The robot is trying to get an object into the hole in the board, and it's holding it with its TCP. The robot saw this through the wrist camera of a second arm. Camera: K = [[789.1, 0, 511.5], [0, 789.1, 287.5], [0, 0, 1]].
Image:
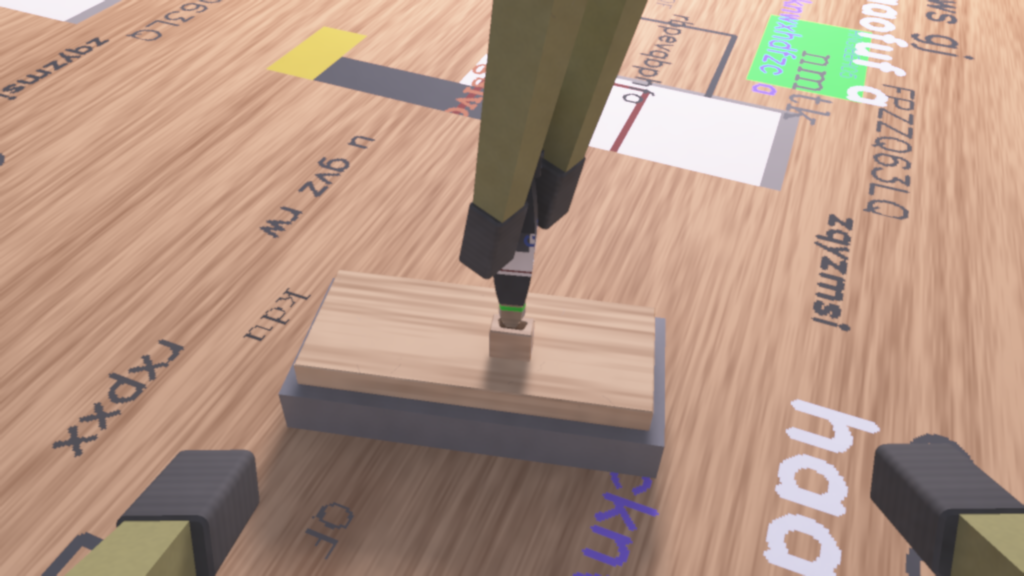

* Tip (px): (511, 325)
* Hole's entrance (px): (512, 324)
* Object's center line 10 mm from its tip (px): (512, 293)
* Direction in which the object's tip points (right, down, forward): [-0.04, 0.80, 0.59]
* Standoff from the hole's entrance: 1.8 mm
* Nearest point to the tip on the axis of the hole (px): (512, 319)
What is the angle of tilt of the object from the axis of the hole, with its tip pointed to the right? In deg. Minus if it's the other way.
0
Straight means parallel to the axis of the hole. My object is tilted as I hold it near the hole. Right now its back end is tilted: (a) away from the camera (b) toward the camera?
a
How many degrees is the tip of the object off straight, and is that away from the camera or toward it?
6°, toward the camera
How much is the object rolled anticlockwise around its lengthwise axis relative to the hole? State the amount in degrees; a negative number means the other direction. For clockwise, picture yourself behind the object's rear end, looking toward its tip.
3
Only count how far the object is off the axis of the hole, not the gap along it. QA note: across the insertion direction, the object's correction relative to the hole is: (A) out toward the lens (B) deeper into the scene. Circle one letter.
B
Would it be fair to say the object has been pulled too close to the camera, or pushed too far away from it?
pulled
